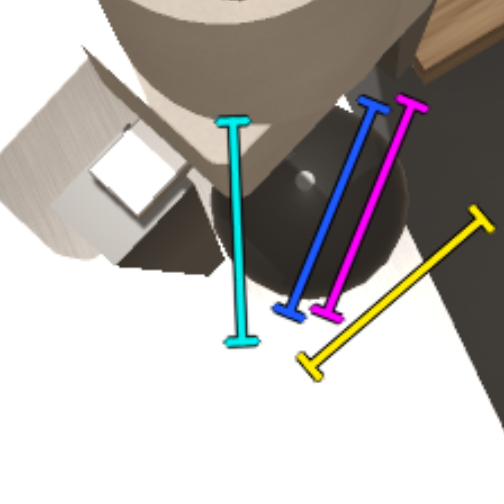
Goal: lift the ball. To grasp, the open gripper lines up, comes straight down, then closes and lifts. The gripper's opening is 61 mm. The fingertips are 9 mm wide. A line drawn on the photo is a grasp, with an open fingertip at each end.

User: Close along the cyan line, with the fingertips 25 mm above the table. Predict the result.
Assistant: A finger catches its edge, and pushes it aside.
